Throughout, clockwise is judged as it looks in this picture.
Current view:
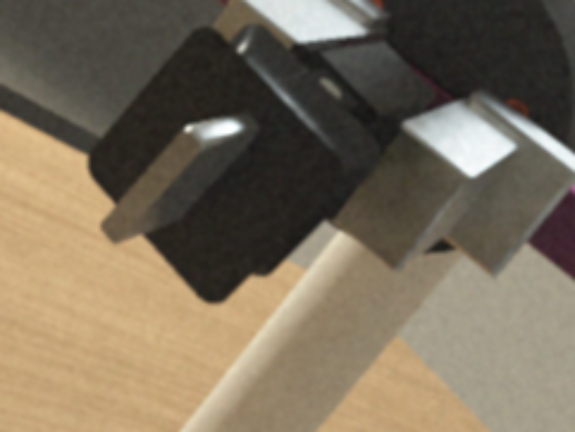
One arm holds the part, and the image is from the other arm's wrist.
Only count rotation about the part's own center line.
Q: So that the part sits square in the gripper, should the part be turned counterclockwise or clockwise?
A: counterclockwise
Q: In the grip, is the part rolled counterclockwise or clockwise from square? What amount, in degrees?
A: clockwise, 8°
